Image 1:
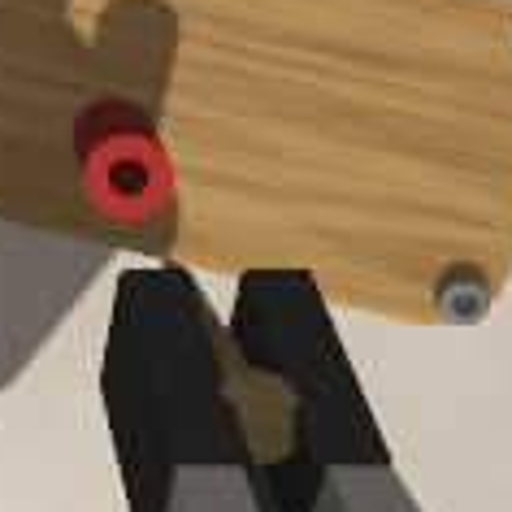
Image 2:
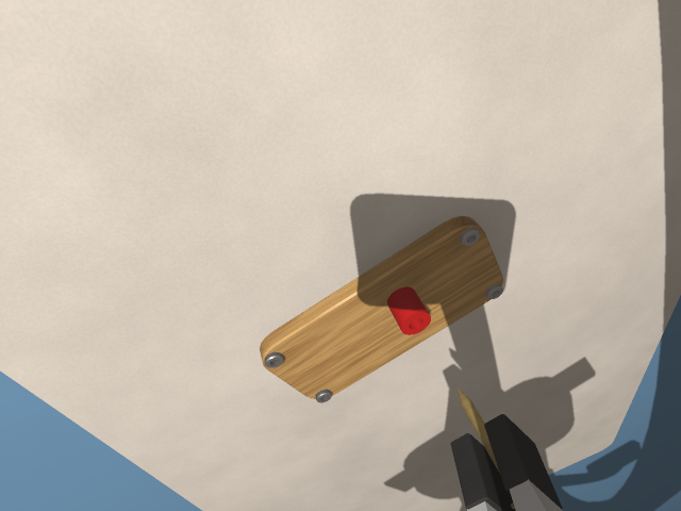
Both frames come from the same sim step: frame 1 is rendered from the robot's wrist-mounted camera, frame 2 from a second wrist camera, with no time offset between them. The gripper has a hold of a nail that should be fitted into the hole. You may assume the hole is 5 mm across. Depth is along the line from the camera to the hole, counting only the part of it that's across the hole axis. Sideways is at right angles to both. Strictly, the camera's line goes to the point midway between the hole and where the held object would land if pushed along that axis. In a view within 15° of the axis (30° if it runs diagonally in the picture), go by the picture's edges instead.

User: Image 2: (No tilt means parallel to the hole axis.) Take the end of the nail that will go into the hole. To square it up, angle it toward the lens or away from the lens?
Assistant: Away from the lens
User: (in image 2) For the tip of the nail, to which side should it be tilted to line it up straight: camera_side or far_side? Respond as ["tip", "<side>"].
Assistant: ["tip", "far_side"]
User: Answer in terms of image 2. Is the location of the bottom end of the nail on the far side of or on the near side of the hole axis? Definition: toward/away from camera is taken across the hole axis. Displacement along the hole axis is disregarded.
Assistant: Far side
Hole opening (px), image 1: [128, 177]
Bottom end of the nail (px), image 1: [165, 260]
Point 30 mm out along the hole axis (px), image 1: [177, 304]
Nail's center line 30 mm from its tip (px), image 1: [249, 402]
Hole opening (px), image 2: [416, 323]
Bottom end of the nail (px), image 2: [458, 388]
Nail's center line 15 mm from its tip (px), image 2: [485, 436]
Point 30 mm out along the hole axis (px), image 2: [460, 401]
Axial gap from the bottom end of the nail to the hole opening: 25.4 mm
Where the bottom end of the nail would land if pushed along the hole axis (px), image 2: [420, 325]
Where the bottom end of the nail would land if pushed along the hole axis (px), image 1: [125, 159]
